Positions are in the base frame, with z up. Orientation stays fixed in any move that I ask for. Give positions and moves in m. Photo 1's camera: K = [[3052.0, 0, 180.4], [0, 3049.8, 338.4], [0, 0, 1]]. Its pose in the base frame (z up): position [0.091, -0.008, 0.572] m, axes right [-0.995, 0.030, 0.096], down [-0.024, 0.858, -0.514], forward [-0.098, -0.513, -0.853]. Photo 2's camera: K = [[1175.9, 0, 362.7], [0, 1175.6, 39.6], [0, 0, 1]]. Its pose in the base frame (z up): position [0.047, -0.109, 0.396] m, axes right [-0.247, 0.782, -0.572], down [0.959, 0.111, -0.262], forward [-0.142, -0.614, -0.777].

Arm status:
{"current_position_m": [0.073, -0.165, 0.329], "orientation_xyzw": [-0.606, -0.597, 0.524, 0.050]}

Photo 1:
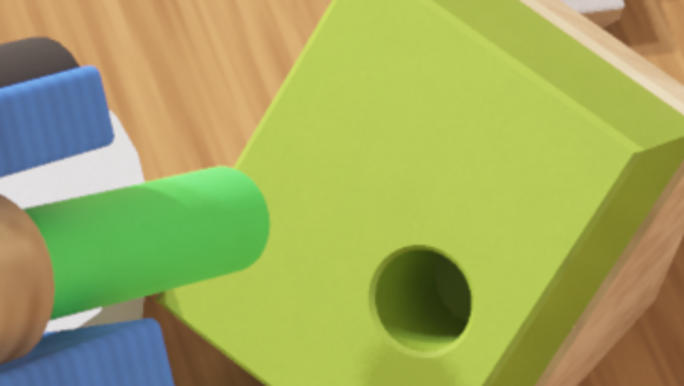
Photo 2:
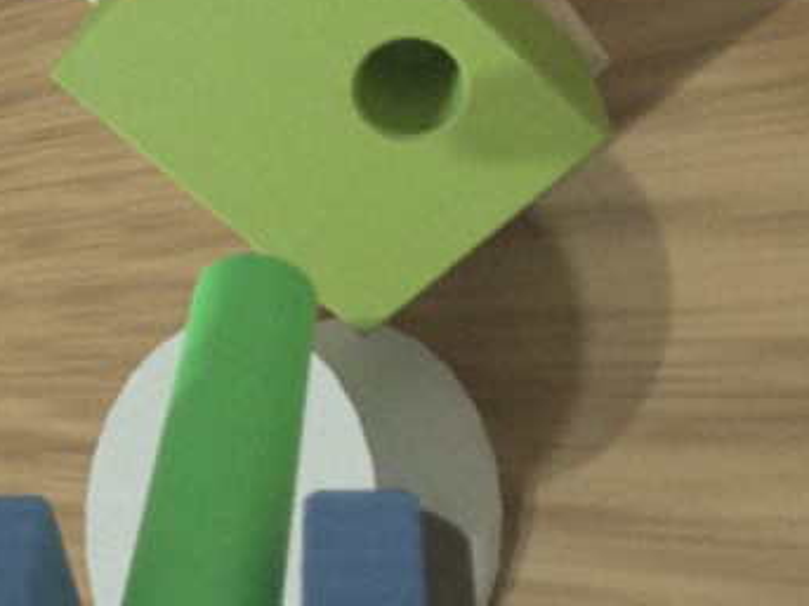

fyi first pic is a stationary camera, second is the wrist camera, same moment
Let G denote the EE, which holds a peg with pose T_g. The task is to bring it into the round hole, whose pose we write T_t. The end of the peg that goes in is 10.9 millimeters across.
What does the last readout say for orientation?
[-0.606, -0.597, 0.524, 0.050]
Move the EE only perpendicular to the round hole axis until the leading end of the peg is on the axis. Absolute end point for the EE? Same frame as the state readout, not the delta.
[0.062, -0.153, 0.327]
